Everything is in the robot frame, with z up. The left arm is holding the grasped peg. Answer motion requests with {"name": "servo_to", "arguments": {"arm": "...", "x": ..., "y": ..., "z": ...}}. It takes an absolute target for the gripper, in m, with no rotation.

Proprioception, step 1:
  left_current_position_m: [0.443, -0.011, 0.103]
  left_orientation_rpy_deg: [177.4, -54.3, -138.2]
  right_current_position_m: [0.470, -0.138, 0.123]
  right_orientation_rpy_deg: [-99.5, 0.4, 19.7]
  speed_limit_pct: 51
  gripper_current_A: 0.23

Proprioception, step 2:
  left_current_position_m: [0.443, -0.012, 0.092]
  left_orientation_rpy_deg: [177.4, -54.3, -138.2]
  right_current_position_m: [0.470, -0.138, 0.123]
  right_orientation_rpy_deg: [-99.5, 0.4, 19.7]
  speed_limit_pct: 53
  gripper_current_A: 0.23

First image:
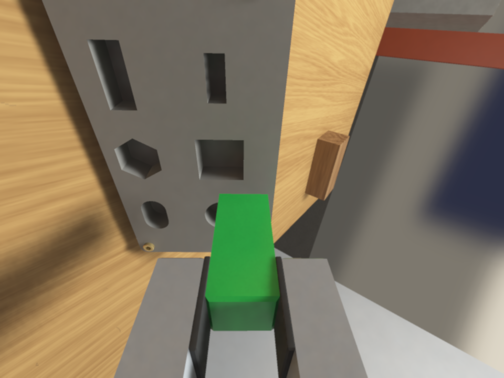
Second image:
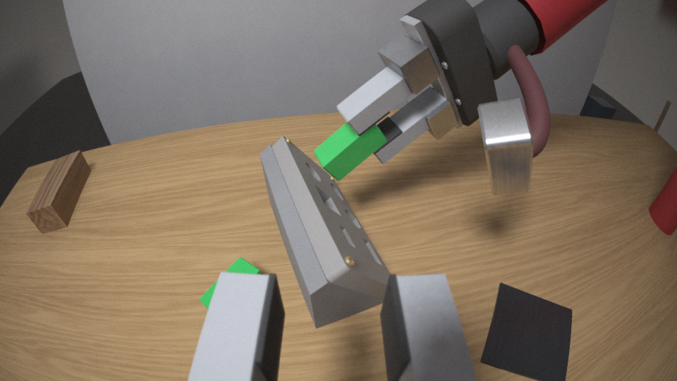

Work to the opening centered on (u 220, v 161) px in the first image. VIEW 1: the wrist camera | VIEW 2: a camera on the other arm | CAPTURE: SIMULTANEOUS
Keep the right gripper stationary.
{"name": "servo_to", "arguments": {"arm": "right", "x": 0.470, "y": -0.138, "z": 0.123}}
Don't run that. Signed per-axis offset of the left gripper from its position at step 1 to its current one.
[0.000, -0.001, -0.011]
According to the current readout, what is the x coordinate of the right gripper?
0.470 m
